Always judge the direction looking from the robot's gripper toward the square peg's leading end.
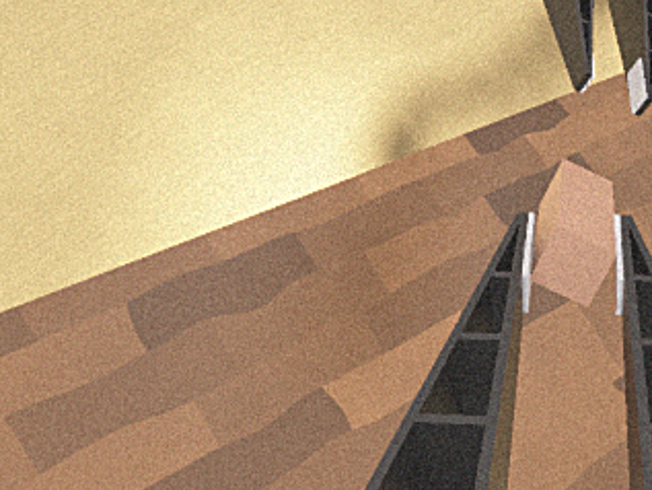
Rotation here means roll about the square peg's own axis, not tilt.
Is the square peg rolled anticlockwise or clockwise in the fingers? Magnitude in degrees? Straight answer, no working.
25.5 degrees clockwise
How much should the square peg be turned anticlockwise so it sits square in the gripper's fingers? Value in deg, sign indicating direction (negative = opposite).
25.5
